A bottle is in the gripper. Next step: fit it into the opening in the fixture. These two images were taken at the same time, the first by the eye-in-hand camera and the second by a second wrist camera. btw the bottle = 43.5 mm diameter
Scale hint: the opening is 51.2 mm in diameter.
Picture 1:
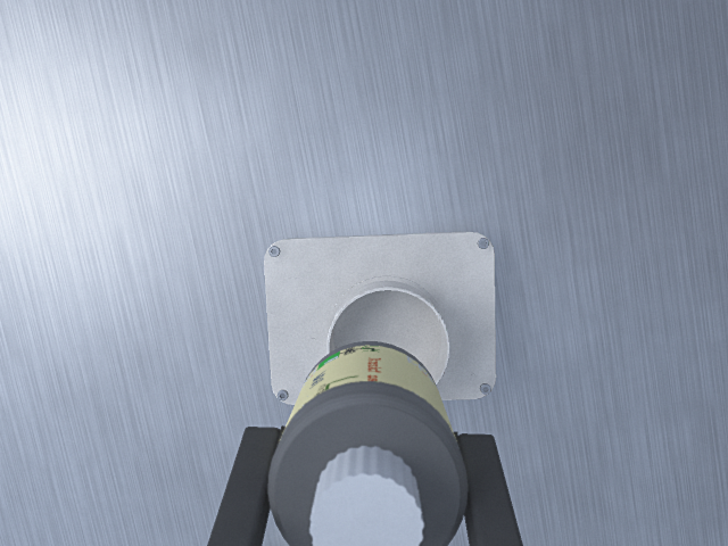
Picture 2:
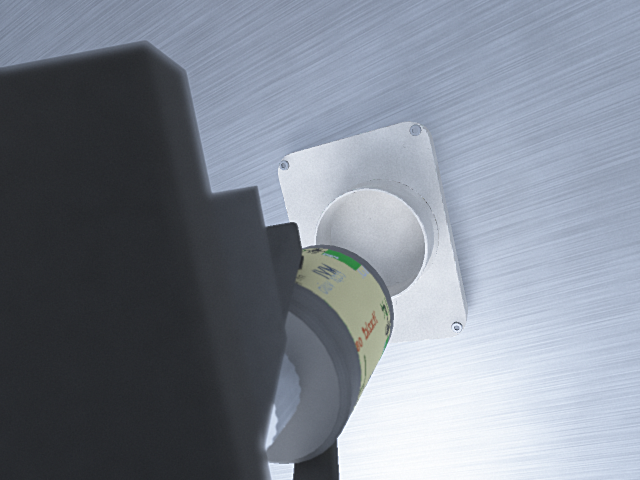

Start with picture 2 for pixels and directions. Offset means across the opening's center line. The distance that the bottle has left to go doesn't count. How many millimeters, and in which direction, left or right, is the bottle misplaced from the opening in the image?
4 mm, right
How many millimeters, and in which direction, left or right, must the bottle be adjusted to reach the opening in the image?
4 mm, left
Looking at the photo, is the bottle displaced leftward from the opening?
No
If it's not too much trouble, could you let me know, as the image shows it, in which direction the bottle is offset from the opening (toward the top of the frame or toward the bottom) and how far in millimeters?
Toward the bottom of the frame, 7 mm
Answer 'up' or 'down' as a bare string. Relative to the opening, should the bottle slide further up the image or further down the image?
up
